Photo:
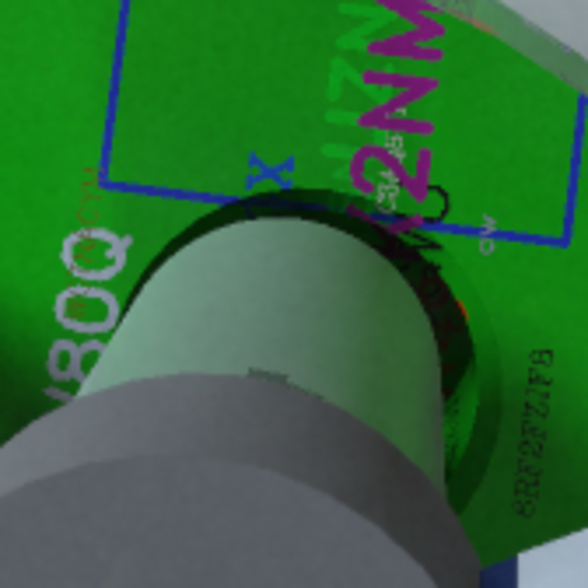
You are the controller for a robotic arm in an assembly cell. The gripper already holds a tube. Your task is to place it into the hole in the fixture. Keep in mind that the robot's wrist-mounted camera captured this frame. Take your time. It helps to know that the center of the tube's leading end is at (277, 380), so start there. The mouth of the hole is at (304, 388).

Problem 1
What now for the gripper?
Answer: Swing the tube's tail end 2° to the left, pivoting on its tip. Shift the tube 1.2 mm to the right and 2.8 mm toward the bottom of the picture. Then slide it straight in.
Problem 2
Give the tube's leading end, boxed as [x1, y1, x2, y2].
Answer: [130, 232, 424, 529]
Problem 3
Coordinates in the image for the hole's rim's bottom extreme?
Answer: (303, 565)
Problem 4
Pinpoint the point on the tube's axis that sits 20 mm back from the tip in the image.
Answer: (256, 458)
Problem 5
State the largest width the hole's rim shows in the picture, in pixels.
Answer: 353
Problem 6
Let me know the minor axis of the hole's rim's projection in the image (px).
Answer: 344
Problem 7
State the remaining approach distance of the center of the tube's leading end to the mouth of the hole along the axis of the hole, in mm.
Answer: Can't tell exactly from nearly end-on: probably 6 to 24 mm. A side view would help.
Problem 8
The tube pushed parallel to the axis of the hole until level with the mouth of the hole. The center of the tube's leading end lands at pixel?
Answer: (289, 352)
